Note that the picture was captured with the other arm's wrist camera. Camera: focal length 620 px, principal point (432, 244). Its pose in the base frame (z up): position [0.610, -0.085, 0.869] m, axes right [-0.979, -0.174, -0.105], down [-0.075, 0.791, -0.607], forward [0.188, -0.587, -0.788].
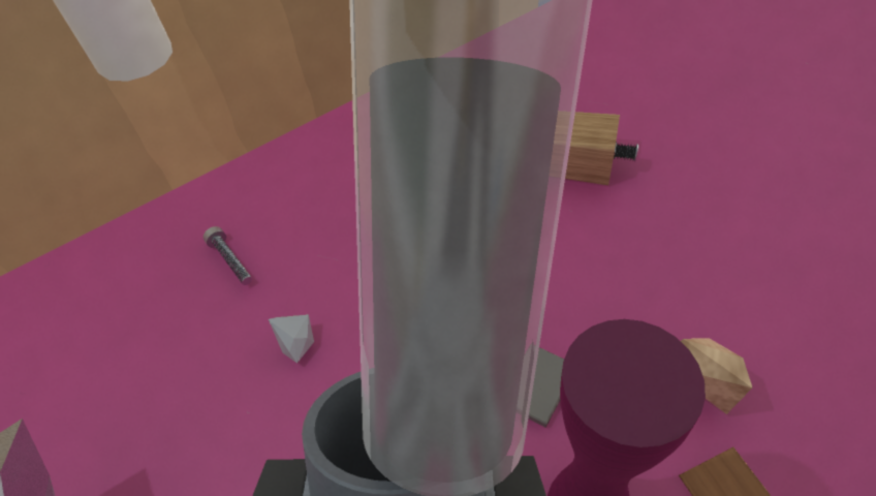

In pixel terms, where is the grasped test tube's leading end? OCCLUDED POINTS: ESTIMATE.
(443, 434)
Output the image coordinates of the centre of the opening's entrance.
(395, 419)
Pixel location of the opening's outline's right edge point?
(474, 416)
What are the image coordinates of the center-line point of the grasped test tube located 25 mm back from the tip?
(451, 296)
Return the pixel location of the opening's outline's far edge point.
(396, 370)
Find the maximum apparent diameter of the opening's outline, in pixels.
160
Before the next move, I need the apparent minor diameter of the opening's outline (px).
110
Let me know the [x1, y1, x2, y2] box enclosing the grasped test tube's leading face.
[371, 384, 515, 494]
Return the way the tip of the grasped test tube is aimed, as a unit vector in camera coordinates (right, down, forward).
[-0.03, 0.87, 0.50]
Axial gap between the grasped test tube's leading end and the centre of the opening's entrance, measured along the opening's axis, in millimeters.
2.0 mm
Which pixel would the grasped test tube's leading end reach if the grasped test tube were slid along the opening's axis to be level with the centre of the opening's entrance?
(443, 444)
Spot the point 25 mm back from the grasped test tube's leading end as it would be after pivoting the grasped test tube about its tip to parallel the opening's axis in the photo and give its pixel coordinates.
(442, 288)
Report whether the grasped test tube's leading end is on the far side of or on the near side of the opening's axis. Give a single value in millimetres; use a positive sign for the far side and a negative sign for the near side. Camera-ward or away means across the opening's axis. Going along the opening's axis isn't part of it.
-5.9
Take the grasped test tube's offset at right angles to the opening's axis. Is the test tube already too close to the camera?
Yes
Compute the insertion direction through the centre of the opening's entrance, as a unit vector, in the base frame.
[0.00, 0.46, -0.89]
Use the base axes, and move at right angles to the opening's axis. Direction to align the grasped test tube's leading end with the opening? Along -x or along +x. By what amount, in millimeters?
8.6 mm +x
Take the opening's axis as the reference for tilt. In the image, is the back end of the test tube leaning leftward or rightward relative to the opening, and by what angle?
Rightward, 3°
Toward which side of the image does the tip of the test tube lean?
Left
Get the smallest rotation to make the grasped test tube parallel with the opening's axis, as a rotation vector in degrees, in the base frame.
[4, 3, 2]
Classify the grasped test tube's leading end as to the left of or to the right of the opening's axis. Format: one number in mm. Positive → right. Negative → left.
7.4
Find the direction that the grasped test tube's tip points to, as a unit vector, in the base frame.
[0.06, 0.40, -0.92]
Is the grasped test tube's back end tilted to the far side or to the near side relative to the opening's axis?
Near side
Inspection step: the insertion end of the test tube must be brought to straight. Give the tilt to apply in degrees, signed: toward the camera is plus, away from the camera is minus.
4°
